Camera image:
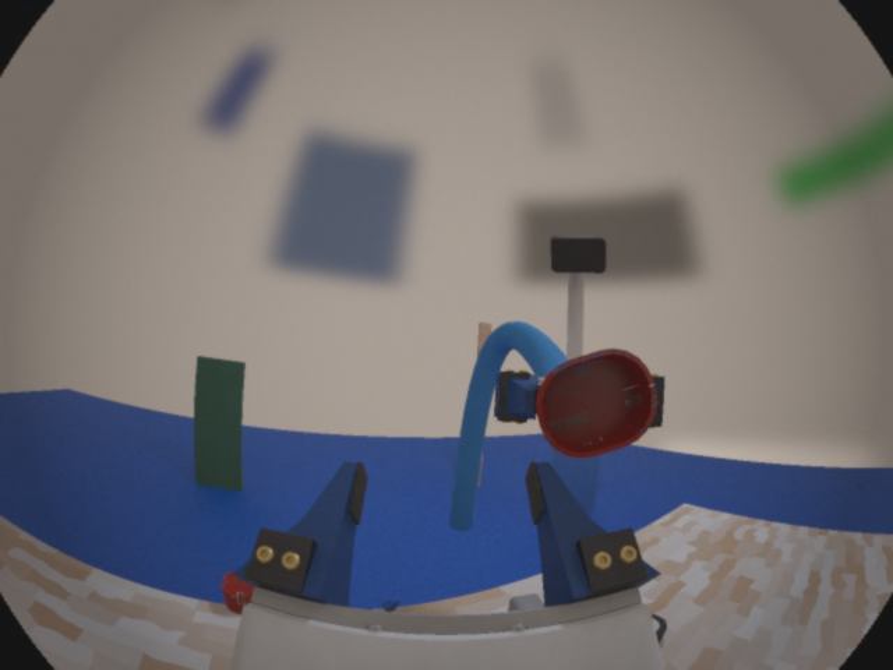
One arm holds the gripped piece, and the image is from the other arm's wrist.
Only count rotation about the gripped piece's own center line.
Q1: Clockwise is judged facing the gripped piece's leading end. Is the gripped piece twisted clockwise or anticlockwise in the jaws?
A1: Anticlockwise
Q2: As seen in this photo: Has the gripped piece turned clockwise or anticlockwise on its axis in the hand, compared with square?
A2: Anticlockwise
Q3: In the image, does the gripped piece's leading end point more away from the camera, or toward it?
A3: Toward
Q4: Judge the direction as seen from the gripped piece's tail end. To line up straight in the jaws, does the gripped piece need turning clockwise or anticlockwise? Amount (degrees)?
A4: 18.5° anticlockwise
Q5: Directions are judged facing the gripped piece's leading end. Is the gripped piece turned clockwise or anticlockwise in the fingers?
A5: Anticlockwise
